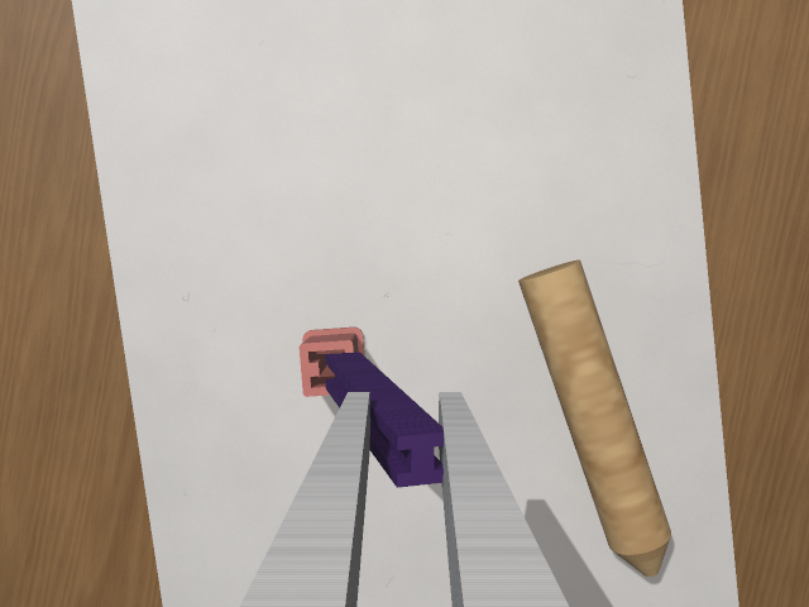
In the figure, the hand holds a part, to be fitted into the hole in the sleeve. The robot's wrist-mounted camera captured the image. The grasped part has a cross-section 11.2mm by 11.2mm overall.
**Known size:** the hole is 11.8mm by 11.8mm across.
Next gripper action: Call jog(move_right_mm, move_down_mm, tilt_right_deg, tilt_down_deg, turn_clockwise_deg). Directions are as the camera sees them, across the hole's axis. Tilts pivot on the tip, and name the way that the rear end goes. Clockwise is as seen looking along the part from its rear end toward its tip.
jog(-5.3, 0.2, -17, -5, -4)
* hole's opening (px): (327, 368)
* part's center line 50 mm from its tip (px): (384, 417)
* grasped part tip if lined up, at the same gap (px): (326, 371)
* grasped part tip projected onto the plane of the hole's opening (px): (344, 367)
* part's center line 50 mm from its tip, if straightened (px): (325, 403)
